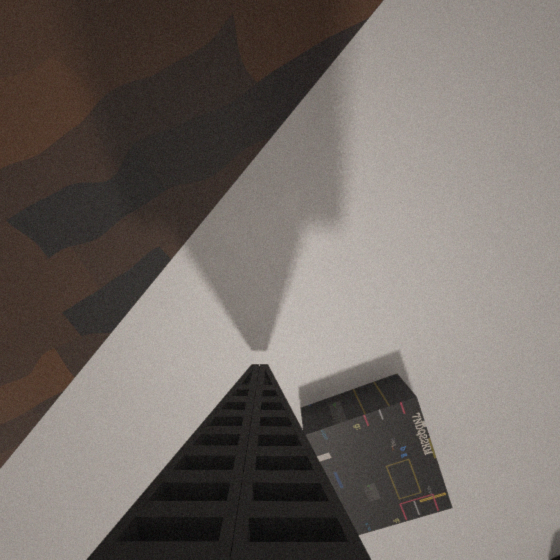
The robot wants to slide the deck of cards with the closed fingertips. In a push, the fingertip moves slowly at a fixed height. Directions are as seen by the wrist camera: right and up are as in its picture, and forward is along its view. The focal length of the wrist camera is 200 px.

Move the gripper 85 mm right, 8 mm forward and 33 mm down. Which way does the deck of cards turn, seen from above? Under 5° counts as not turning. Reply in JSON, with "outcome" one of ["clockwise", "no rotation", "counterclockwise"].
{"outcome": "clockwise"}

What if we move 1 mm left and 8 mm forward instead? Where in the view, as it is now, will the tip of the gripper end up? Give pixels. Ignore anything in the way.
(260, 364)
